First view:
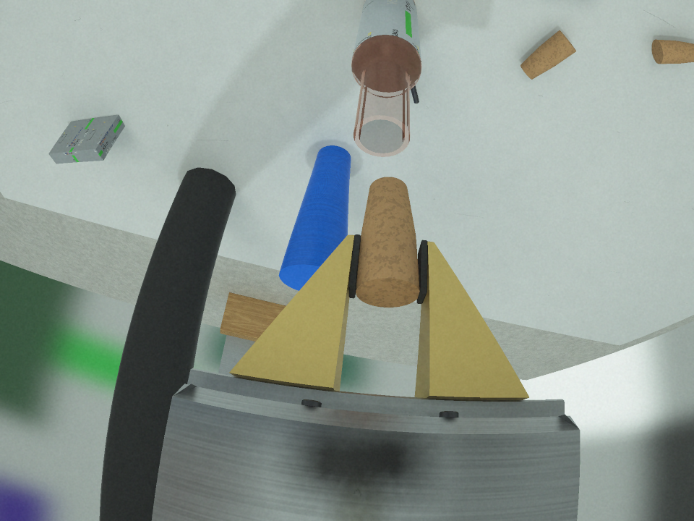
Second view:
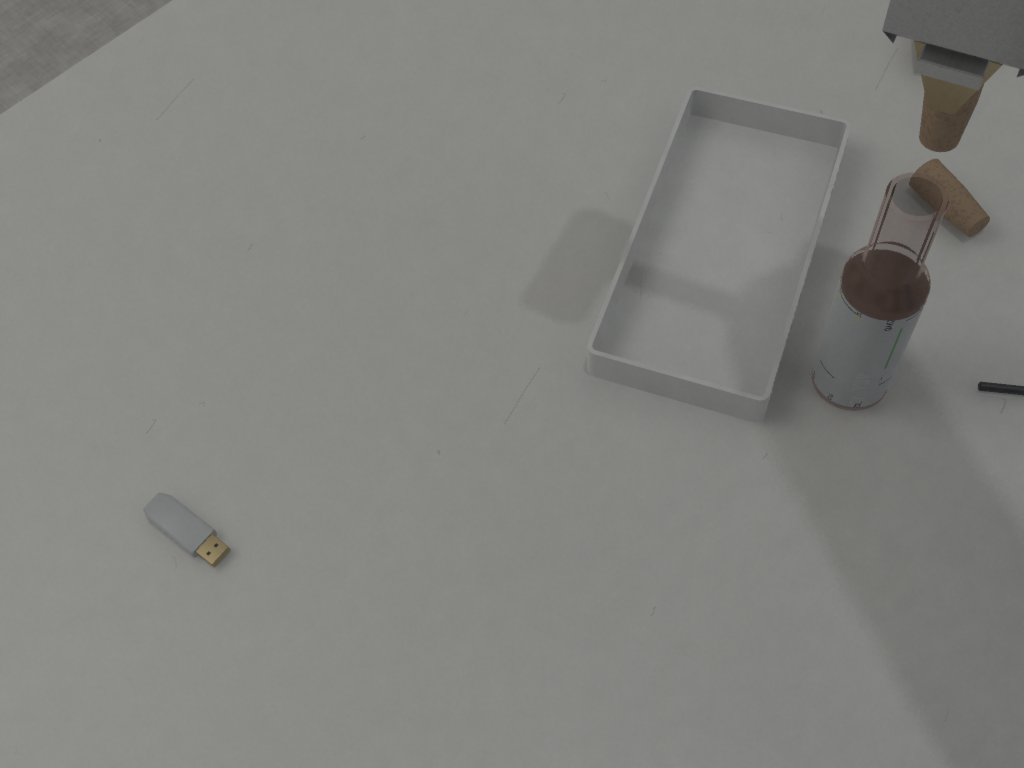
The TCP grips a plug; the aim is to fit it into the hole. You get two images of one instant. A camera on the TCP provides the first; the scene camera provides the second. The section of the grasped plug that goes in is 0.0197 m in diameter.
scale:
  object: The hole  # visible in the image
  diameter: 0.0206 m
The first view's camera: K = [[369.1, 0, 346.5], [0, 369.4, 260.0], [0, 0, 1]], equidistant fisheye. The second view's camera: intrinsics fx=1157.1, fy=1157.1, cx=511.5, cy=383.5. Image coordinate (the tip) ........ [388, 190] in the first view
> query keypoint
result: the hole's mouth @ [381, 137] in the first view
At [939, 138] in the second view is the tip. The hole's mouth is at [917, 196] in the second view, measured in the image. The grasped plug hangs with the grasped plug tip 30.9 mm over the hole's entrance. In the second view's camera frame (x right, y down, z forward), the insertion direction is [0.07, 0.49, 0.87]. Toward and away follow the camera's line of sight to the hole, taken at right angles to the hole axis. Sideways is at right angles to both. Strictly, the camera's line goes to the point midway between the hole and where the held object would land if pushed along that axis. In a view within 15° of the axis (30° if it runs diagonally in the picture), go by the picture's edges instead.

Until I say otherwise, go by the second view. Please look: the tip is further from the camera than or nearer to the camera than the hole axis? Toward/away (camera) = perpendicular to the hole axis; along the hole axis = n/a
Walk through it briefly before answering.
The second view: tip at [939, 138], hole at [917, 196]
The first view: tip at [388, 190], hole at [381, 137]
Let g be the gap along the axis, d the offset away from the second view's camera, and s the offset to the right in the second view
s ≈ 0.1 mm
In the second view it looks 23.4 mm out along the axis: 0.65 g + 0.76 d = 23.4
In the first view it looks 4.3 mm across the axis (right is positive): 1.0 d + 0.03 s = 4.3
Solving: g = 31.0 mm, d = 4.3 mm
So: further
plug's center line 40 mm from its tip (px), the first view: [388, 279]
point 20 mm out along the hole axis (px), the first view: [379, 169]
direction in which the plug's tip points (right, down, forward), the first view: [0.07, -0.85, 0.53]
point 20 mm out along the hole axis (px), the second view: [929, 164]
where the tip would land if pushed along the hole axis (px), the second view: [920, 188]
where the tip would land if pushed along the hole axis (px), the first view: [391, 137]
